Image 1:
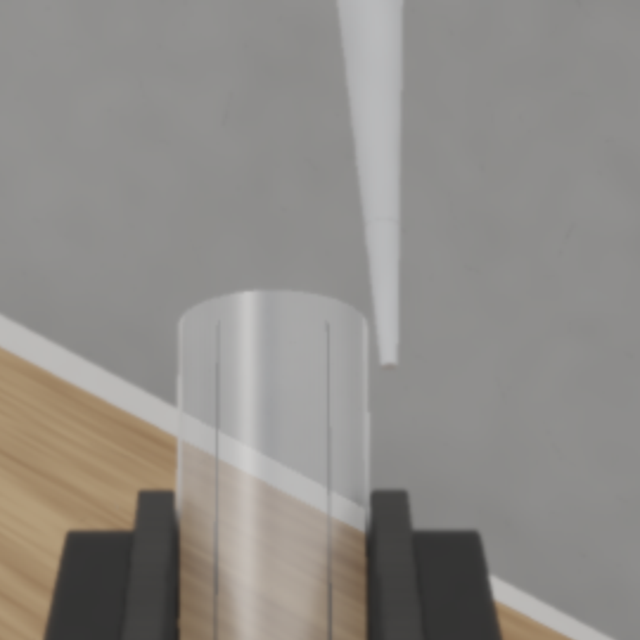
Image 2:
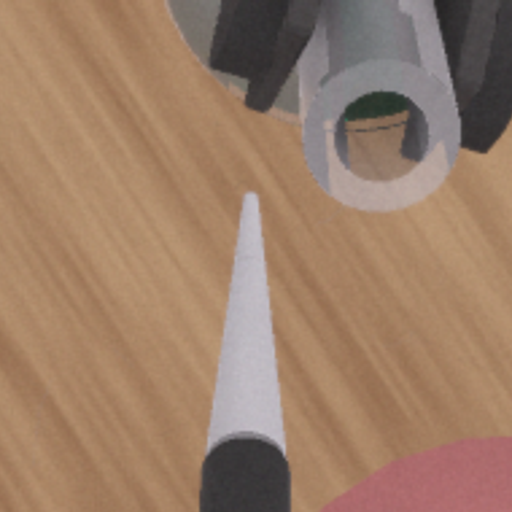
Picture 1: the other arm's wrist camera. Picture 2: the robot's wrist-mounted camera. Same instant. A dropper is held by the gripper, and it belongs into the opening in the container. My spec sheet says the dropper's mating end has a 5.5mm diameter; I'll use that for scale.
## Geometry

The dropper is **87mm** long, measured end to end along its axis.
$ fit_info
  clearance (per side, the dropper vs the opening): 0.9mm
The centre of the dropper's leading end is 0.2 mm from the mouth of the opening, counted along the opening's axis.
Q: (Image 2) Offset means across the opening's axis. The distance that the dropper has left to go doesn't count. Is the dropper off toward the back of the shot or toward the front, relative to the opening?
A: Toward the back
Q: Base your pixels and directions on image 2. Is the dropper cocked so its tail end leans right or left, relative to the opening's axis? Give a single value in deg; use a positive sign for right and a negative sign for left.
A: -1
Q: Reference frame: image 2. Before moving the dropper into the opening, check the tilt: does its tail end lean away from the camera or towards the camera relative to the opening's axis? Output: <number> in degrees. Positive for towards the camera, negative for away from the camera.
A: -6
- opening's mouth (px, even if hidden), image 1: (272, 327)
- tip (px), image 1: (389, 366)
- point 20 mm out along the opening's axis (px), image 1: (272, 51)
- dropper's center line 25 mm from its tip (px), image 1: (373, 63)
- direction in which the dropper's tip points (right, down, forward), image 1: [0.03, 0.94, -0.35]
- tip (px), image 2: (250, 198)
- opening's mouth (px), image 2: (381, 137)
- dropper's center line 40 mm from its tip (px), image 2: (245, 499)
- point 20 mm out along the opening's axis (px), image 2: (396, 240)
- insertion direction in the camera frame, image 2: [0.03, -0.56, 0.83]
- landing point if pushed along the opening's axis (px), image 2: (250, 197)
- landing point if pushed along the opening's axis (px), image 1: (389, 369)
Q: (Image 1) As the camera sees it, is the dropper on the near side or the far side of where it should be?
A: the far side
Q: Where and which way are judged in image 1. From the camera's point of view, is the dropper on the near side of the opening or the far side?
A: The far side.
